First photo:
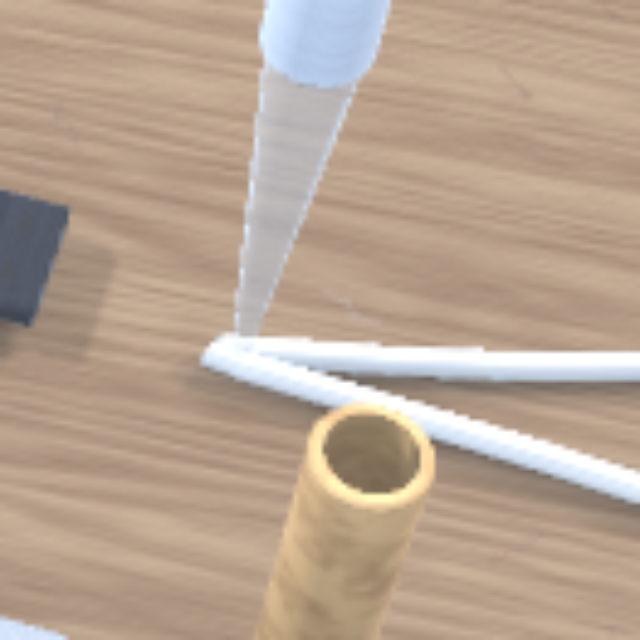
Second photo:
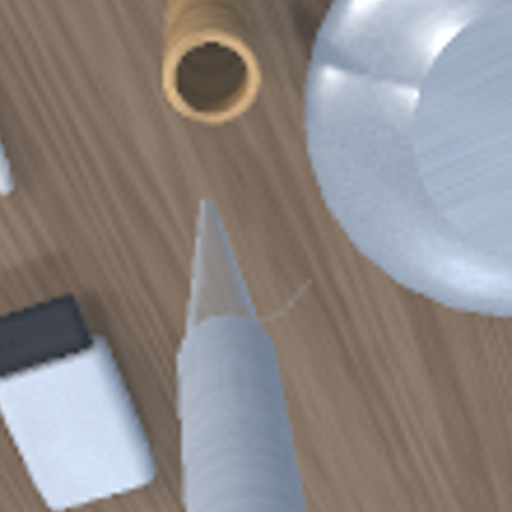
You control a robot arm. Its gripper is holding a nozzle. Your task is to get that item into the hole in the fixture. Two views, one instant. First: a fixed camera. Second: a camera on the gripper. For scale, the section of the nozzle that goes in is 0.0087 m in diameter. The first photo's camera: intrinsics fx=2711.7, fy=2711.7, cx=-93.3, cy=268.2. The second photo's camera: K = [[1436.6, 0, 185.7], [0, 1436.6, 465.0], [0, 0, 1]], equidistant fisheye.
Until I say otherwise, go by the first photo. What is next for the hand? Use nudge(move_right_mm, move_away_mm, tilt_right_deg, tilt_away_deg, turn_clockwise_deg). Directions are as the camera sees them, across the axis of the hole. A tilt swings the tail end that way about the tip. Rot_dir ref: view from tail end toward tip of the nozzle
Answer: nudge(15.0, -5.8, -1, 2, 0)
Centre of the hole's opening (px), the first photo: [372, 453]
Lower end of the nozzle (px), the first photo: [240, 349]
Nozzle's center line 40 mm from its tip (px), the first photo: [304, 95]
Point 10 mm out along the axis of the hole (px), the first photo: [390, 394]
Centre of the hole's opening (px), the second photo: [211, 78]
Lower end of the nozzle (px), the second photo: [207, 202]
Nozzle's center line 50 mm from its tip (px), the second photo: [228, 372]
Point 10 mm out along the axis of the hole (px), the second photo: [213, 101]
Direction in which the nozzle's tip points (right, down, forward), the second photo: [-0.03, -0.50, 0.86]
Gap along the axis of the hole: 3.2 mm
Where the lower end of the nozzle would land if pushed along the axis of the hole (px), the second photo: [206, 194]
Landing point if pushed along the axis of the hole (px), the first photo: [236, 368]
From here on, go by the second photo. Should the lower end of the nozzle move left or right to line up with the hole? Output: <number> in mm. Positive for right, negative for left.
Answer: 1.3
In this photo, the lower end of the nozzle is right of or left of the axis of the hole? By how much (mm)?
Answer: Left, 1.3 mm
